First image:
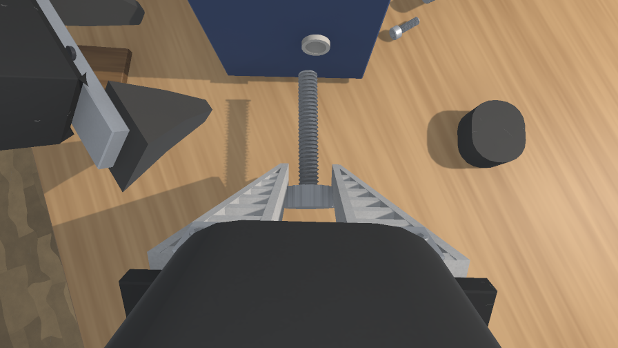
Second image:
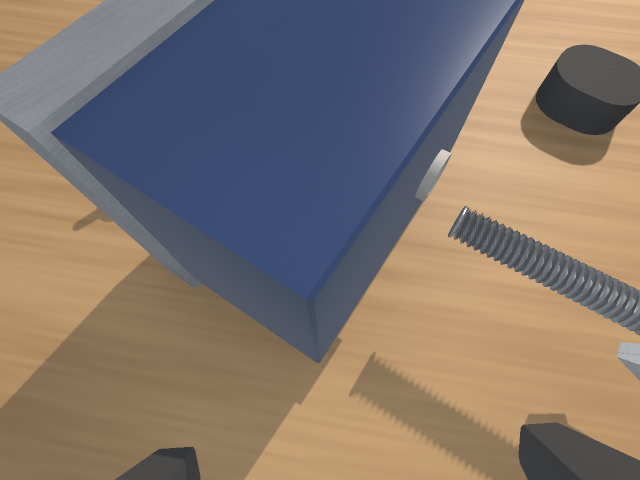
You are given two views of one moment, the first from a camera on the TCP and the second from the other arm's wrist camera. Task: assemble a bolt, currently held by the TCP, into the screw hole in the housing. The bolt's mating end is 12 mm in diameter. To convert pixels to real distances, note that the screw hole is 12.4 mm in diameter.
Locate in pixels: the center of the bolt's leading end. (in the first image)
[307, 74]

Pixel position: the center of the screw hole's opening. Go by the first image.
[315, 47]

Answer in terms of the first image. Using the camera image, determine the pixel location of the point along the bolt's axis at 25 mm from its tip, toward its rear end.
[308, 113]

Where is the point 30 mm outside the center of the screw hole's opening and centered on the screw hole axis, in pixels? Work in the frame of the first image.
[314, 96]

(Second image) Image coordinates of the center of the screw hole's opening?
[437, 178]

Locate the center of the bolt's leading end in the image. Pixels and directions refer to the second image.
[456, 221]

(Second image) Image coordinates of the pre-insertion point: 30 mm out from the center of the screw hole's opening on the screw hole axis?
[529, 225]

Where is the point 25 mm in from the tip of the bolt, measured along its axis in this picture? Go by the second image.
[530, 258]

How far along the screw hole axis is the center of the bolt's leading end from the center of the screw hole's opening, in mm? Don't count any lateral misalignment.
11.8 mm

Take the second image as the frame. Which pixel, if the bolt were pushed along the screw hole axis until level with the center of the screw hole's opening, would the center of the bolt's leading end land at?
[423, 203]

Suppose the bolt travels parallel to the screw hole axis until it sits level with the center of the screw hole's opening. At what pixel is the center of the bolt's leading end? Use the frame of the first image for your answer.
[308, 56]

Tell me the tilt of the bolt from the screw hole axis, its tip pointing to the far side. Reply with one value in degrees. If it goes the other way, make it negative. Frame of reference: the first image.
0

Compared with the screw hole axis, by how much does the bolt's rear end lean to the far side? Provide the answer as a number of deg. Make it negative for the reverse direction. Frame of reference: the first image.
0

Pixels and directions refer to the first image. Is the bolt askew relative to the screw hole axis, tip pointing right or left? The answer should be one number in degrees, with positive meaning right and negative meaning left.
-2

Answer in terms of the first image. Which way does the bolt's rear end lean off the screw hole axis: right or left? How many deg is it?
right, 2°

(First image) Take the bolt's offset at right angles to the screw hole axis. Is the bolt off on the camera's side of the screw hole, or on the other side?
the other side

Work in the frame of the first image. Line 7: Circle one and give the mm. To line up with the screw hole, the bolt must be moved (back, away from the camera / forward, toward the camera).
Forward, toward the camera, 9.4 mm

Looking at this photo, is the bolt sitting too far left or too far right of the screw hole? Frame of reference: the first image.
It's sitting too far left.

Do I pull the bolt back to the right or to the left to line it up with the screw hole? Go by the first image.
right
